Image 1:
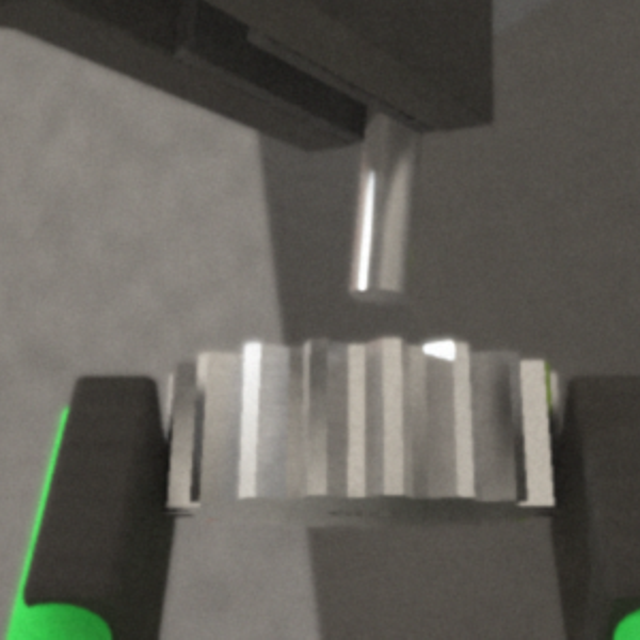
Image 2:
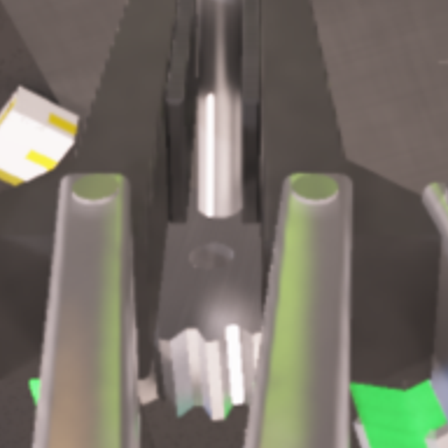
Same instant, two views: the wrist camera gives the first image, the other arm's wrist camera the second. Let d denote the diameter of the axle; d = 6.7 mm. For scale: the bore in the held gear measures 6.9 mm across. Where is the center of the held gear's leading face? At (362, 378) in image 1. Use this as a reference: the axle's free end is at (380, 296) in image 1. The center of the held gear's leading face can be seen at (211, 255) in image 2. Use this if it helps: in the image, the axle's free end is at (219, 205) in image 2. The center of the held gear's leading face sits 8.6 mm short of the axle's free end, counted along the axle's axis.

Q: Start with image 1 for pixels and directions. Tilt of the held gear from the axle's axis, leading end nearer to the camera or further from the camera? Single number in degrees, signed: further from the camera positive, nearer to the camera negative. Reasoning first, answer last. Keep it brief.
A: Leading end at (362, 378)
10 mm back along its center line: (362, 478)
If it were straight, that would be at (354, 478)
The difference has a component of 0.0 px further from the camera
At about 1.08 px/mm, that's 0.0 / 1.08 = 0.0 mm
Its back end leans asin(0.0 / 10) = 0° that way
Answer: 0
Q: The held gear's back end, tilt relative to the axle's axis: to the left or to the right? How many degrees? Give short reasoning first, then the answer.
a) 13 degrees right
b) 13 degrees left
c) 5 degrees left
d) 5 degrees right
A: Leading end at (362, 378)
10 mm back along its center line: (362, 478)
If it were straight, that would be at (354, 478)
The difference has a component of 8.8 px to the right
At about 9.76 px/mm, that's 8.8 / 9.76 = 0.9 mm
Its back end leans asin(0.9 / 10) = 5° that way, so its leading end points to the left
Answer: d
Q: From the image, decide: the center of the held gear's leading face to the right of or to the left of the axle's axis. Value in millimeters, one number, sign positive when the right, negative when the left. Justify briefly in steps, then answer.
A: Leading end at (362, 378), axle at (380, 296)
Gap along the axis ≈ 8.6 mm
Pushed straight on, it lands at (369, 297)
Its miss has a component of 10.0 px to the left
Scale that way ≈ 9.15 px/mm
Offset = 10.0 / 9.15 = 1.1 mm
Answer: -1.1
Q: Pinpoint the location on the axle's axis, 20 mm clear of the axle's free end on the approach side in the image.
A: (363, 492)
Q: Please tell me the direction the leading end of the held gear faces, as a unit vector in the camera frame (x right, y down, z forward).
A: [0.00, -0.89, 0.46]
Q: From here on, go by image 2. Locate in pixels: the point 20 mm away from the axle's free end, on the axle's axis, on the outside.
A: (219, 319)
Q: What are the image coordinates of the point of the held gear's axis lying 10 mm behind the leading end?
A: (216, 309)
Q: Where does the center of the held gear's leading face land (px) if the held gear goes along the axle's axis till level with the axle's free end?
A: (211, 206)
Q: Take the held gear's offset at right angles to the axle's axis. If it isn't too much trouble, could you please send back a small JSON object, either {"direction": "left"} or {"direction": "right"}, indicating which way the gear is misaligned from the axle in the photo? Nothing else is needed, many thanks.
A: {"direction": "left"}
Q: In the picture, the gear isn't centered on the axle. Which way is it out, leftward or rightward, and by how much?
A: Leftward, 1.2 mm
